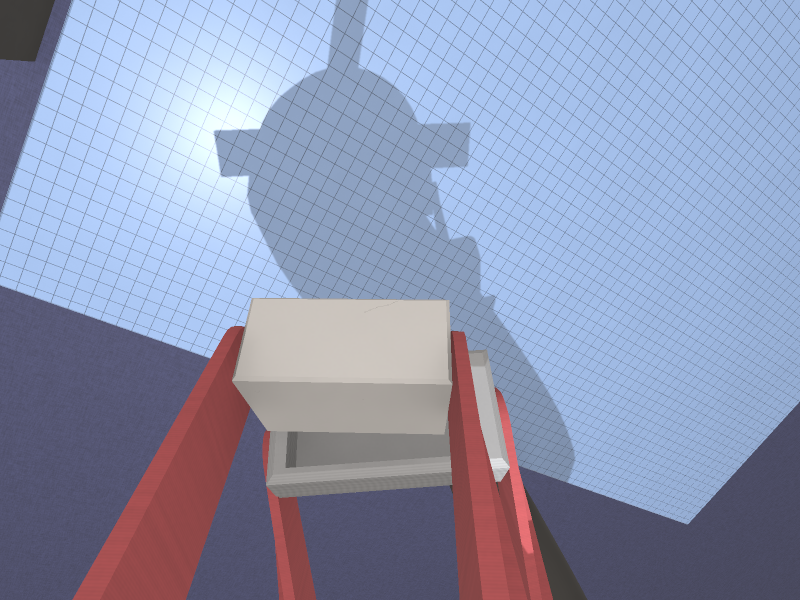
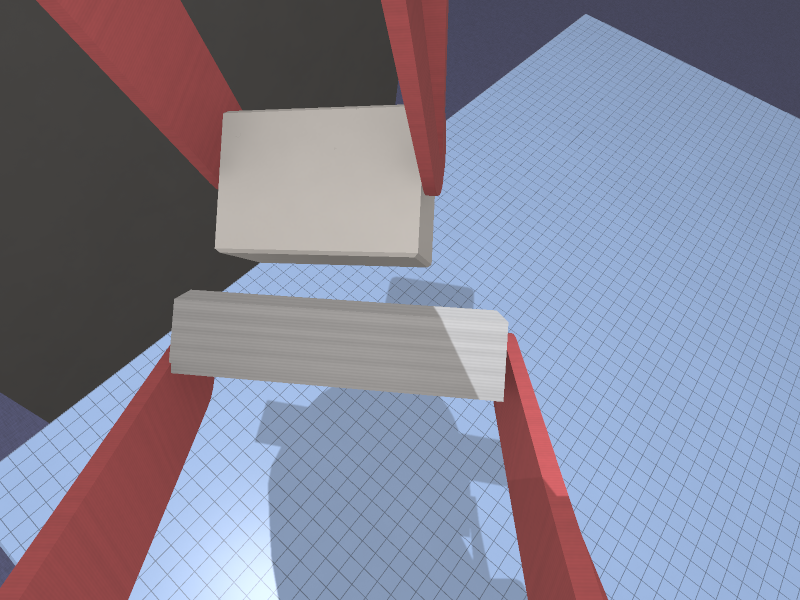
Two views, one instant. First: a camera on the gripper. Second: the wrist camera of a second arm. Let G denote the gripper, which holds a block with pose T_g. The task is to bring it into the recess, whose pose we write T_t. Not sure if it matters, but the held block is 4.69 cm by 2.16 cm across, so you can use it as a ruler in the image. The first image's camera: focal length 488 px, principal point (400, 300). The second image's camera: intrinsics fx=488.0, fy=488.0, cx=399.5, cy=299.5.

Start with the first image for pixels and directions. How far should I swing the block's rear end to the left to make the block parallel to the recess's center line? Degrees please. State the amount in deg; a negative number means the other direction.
-1
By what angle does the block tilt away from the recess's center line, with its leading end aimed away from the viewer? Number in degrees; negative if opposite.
0
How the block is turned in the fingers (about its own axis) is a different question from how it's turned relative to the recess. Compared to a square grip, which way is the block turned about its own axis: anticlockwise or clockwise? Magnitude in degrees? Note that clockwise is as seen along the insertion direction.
0°
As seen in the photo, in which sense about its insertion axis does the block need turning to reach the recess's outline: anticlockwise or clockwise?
anticlockwise
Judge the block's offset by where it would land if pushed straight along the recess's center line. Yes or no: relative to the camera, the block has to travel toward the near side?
Yes
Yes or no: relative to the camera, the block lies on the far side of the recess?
Yes
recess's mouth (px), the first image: (381, 411)
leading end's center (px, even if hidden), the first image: (358, 395)
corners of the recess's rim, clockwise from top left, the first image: (291, 373), (465, 361), (480, 454), (285, 468)
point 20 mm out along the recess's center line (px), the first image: (378, 382)
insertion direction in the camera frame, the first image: [0.00, 0.56, 0.83]
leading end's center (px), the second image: (328, 260)
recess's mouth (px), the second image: (348, 301)
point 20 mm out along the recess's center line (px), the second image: (354, 217)
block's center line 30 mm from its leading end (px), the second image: (335, 137)
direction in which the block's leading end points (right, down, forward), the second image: [-0.05, 1.00, -0.03]
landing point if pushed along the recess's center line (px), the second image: (325, 300)
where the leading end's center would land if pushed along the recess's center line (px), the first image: (361, 408)
